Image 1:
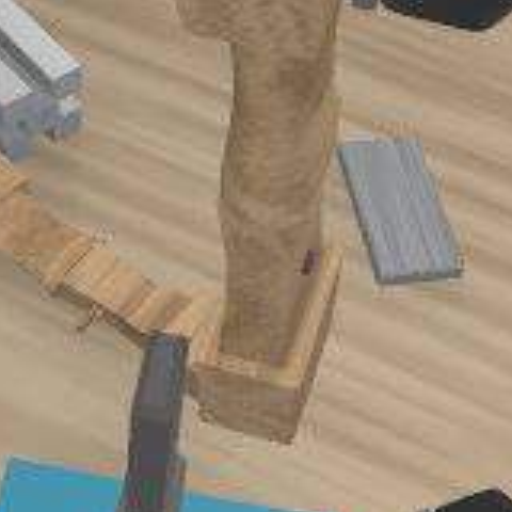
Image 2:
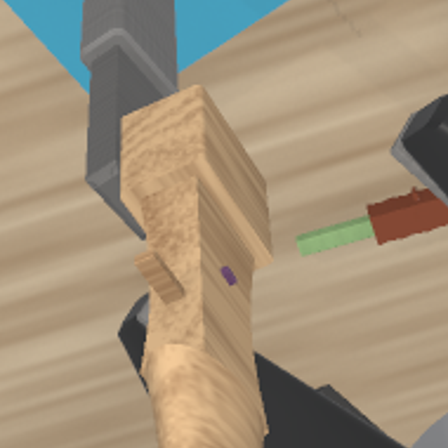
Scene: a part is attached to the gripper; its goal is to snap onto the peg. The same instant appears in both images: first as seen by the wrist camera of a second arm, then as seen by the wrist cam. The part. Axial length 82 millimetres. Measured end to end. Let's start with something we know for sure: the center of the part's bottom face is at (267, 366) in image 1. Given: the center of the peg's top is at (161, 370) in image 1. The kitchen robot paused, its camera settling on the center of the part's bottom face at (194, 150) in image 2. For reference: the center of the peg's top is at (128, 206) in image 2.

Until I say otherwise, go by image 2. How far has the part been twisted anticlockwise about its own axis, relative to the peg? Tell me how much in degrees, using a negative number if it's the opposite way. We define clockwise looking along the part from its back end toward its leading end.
-8
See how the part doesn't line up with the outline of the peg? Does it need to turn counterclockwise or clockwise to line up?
counterclockwise
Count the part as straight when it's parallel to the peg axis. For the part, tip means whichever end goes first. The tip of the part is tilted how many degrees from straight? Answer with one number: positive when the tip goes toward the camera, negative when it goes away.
+7°
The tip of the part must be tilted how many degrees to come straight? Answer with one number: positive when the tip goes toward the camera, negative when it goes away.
-7°
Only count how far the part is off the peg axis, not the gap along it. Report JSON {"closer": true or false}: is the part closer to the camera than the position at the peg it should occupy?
{"closer": true}
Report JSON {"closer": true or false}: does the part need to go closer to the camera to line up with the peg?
{"closer": false}
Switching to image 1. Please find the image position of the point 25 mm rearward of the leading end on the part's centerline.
(275, 228)
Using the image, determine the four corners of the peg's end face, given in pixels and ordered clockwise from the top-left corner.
(152, 327), (187, 333), (169, 414), (133, 407)
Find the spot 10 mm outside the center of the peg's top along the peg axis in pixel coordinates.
(165, 314)
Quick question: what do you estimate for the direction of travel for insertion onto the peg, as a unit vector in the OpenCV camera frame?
[-0.05, 0.60, 0.80]
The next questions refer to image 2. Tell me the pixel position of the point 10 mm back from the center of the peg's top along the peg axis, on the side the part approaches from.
(128, 260)
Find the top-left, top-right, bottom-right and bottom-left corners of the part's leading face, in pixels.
(118, 116), (200, 80), (267, 182), (189, 215)
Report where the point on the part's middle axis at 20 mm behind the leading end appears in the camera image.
(200, 278)
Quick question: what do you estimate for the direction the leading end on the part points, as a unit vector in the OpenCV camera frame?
[-0.05, -0.62, 0.78]
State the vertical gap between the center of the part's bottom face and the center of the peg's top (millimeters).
1 mm
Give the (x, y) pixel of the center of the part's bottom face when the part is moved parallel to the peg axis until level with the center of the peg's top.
(194, 145)
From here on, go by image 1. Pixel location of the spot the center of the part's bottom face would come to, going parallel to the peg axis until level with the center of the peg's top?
(266, 372)
